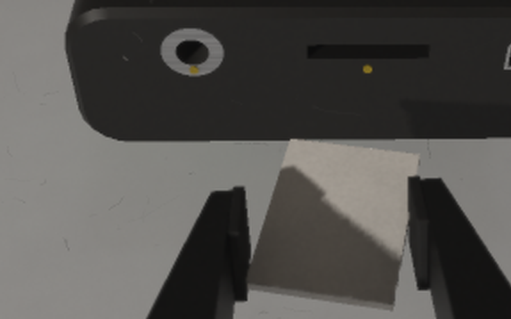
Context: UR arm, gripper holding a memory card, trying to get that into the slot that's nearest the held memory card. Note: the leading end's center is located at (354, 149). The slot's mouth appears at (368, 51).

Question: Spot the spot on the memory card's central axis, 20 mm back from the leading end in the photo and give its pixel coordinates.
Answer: (333, 236)
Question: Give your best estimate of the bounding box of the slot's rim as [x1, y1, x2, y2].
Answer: [307, 44, 430, 58]
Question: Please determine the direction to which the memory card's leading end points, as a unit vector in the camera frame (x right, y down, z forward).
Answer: [0.18, -0.68, 0.71]
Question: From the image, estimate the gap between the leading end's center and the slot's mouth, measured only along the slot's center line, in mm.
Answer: 30.7
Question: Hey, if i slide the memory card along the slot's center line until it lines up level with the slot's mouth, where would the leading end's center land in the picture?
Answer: (347, 41)
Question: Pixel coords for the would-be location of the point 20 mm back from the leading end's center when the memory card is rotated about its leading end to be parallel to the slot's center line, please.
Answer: (360, 236)
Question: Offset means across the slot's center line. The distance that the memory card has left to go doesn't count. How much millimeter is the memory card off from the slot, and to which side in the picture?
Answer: 4.3 mm to the left
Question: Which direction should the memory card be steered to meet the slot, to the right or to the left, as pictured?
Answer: It should be steered to the right.
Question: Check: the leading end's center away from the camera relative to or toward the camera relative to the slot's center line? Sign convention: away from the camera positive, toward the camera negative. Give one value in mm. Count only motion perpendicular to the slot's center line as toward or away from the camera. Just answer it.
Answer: -3.2
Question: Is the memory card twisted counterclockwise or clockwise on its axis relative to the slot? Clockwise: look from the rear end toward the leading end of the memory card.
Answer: Counterclockwise
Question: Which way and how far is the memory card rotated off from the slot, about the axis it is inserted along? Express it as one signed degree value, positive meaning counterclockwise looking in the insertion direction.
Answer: +3°
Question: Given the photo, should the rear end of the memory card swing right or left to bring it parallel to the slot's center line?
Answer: Right
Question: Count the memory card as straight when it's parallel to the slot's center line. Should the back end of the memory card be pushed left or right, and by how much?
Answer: Right, 13°
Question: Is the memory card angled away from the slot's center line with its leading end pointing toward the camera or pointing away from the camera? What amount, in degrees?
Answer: 0°
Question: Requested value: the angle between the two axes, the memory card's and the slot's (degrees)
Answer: 13
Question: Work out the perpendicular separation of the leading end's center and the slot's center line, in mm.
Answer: 5.3
